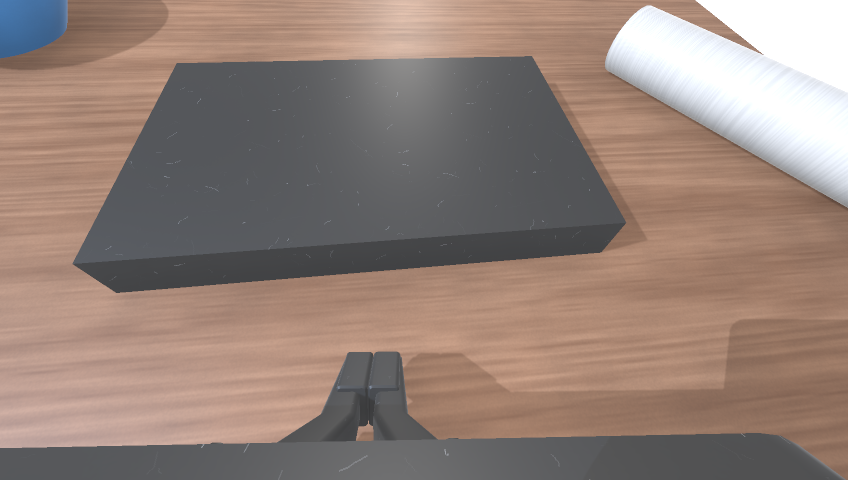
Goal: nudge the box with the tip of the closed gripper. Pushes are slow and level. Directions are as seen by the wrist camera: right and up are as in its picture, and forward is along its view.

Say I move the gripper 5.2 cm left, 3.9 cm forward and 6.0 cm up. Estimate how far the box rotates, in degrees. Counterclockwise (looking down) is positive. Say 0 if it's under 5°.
-17

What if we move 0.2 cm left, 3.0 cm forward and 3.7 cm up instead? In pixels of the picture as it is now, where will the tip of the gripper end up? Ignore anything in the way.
[379, 248]

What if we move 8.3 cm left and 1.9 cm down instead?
[108, 430]
